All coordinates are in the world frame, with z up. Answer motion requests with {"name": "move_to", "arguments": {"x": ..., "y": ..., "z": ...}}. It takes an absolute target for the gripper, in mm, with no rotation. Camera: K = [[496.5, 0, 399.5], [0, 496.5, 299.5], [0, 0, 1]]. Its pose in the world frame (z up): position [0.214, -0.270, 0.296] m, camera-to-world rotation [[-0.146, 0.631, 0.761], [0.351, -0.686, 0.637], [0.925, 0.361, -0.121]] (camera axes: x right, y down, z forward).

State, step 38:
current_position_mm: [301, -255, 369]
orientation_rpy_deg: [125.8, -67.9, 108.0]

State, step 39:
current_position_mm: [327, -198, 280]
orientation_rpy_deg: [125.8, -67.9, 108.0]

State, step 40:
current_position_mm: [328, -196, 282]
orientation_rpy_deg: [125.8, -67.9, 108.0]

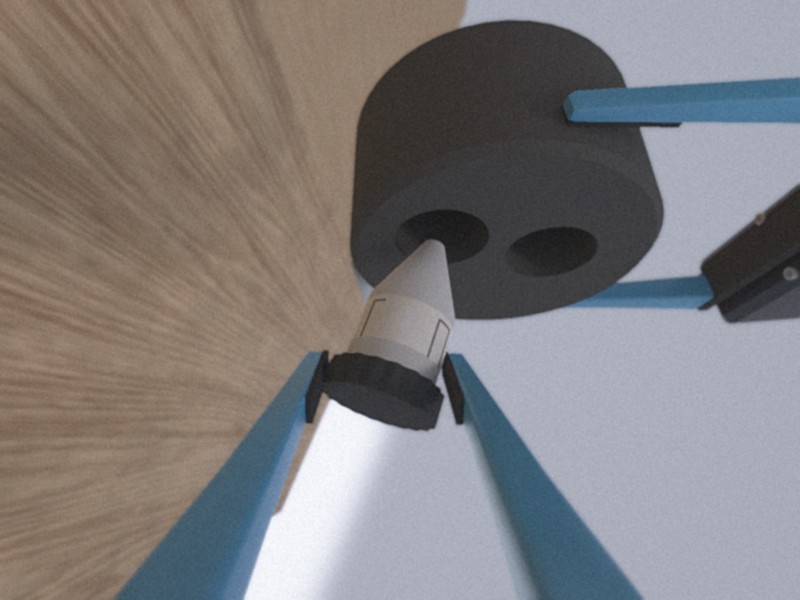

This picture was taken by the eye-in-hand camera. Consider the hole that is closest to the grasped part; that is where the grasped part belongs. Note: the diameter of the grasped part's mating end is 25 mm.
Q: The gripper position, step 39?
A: [327, -198, 280]
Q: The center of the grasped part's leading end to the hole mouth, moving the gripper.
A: {"name": "move_to", "arguments": {"x": 326, "y": -194, "z": 283}}
